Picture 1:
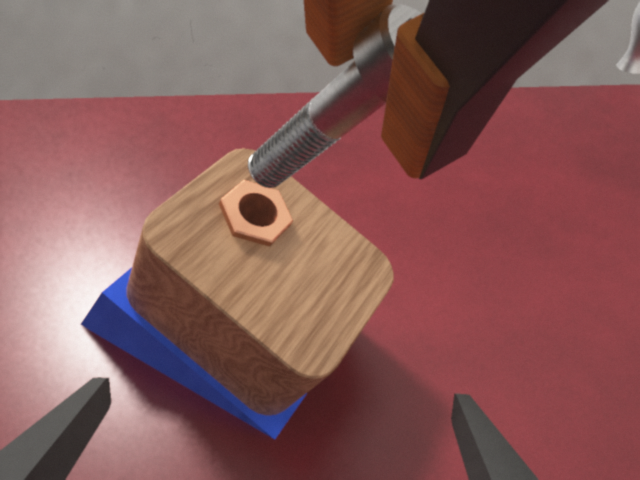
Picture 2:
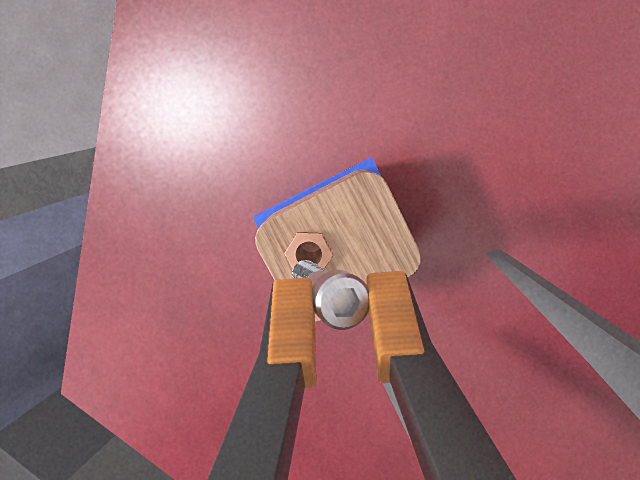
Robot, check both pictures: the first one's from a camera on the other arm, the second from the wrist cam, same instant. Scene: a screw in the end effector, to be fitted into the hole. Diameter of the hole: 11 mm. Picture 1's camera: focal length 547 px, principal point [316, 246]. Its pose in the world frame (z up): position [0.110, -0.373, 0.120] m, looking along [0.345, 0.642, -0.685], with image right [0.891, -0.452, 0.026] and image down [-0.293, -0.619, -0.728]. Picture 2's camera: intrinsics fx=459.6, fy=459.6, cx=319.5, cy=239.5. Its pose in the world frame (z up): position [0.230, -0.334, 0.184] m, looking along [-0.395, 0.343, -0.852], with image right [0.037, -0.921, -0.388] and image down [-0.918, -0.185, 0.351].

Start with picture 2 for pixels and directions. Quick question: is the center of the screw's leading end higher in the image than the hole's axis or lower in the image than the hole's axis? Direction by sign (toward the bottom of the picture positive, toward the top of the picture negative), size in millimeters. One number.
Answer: 3
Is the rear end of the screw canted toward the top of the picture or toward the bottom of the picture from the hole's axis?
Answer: Up
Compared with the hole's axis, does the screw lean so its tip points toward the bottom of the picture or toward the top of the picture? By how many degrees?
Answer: 5° down
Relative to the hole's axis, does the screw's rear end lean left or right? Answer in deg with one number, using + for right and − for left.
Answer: 15
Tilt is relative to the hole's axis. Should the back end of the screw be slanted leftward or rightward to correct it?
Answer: It should be slanted leftward.
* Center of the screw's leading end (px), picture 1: [265, 170]
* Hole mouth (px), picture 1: [258, 209]
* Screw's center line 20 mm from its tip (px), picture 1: [310, 132]
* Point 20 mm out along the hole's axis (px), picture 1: [283, 162]
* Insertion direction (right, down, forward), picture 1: [-0.39, 0.50, 0.77]
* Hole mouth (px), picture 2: [308, 254]
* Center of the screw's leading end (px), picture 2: [304, 272]
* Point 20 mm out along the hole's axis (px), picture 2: [306, 265]
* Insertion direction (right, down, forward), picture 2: [0.01, -0.18, 0.98]
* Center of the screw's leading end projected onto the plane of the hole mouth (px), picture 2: [306, 262]
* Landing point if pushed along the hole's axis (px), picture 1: [245, 208]
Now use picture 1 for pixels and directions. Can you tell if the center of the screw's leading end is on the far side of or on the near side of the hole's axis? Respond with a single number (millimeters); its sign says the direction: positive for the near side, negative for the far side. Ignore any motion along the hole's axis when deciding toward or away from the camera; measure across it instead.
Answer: 2
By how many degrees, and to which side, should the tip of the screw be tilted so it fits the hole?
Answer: 14° to the right
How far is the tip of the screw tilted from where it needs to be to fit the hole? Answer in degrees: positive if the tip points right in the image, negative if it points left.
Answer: -14°
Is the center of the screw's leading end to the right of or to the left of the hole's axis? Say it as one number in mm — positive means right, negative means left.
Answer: -3
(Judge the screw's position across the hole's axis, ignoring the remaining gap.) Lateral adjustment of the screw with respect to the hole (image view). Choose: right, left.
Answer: Right
